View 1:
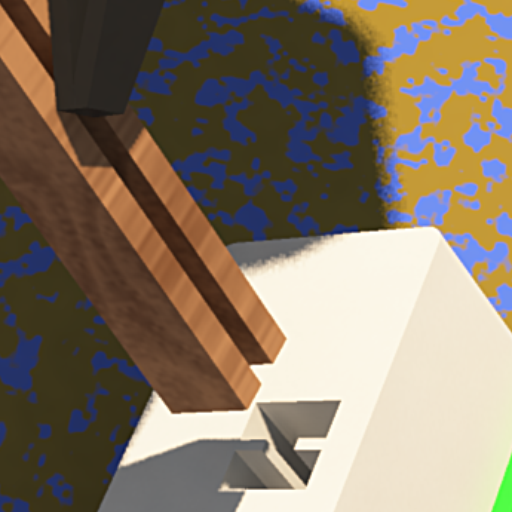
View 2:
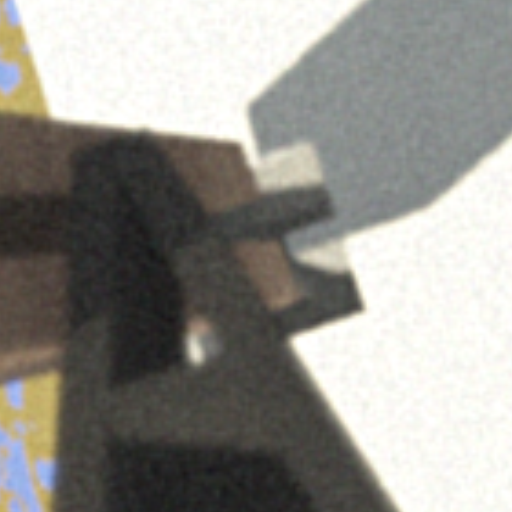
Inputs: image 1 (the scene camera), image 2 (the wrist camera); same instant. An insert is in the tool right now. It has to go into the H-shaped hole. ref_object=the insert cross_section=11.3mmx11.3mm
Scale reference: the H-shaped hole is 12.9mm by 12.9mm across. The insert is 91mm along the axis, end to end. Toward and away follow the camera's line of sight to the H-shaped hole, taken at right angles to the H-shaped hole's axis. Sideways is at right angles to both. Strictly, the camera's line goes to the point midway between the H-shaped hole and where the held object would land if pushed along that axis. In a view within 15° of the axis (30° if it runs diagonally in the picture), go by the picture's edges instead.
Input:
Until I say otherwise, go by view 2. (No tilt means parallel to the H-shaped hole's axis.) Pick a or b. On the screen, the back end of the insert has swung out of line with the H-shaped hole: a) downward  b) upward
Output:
a

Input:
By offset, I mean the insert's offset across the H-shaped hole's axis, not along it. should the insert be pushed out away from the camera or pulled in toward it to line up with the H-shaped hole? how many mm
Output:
pulled in toward the camera, 1 mm

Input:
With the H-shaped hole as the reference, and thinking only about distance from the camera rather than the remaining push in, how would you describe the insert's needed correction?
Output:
Closer to the camera

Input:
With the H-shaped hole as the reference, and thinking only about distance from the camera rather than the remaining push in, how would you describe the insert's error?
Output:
Further from the camera than the target

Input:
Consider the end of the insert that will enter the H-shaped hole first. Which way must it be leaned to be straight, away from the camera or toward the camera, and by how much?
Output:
Toward the camera, 5.0°

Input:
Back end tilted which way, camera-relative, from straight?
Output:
Toward the camera.

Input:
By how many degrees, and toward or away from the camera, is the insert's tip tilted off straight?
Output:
5.0 degrees, away from the camera.
